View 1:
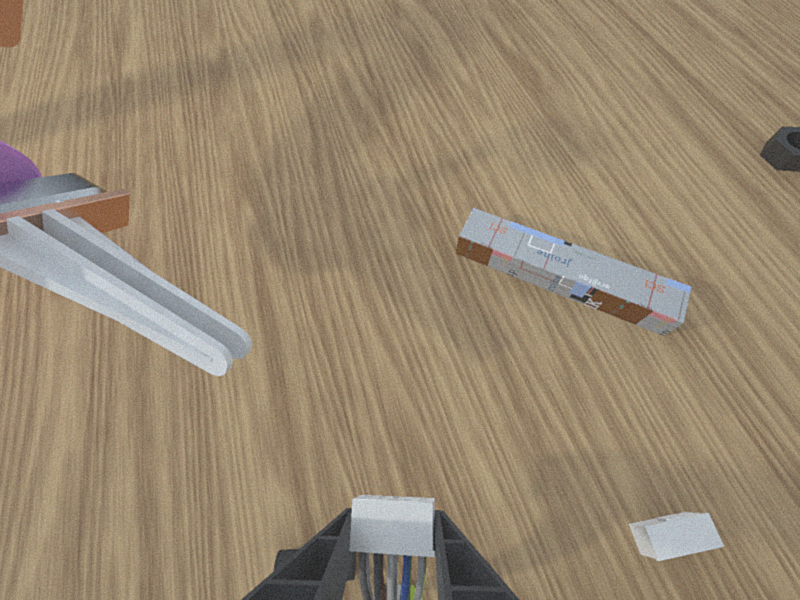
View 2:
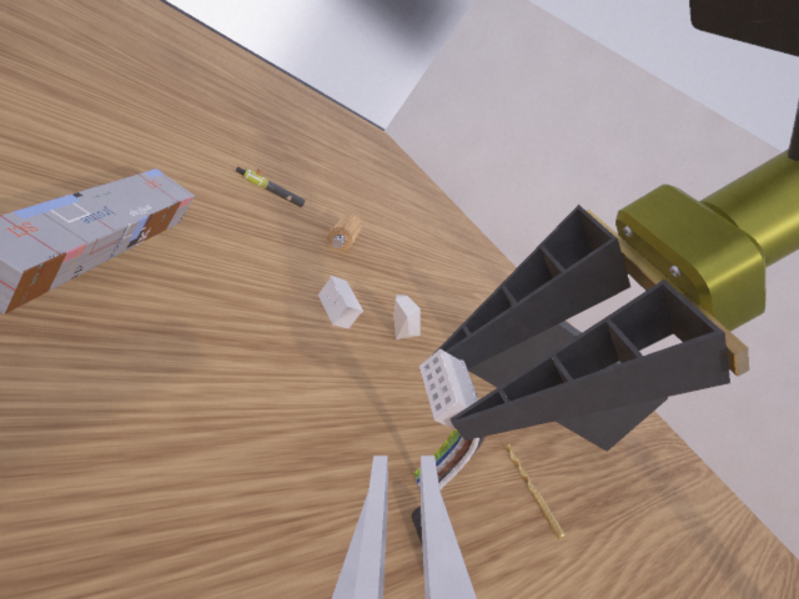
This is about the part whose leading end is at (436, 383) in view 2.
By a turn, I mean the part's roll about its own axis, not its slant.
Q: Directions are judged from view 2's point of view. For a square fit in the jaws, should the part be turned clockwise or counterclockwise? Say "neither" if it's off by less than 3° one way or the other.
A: counterclockwise
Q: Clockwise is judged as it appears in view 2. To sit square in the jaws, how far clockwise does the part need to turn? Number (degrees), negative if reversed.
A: -7
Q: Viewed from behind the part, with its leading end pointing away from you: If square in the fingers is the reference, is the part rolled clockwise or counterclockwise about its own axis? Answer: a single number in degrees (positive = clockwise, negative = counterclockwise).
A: -7
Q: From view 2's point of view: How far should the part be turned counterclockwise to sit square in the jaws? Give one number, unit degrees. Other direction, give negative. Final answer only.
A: 7
